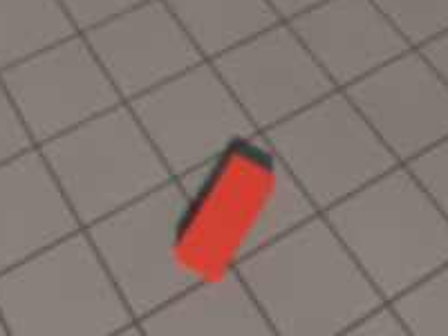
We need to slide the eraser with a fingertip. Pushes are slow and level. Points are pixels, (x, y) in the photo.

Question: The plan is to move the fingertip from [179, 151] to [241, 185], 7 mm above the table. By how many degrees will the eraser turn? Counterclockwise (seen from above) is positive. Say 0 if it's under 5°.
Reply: -33
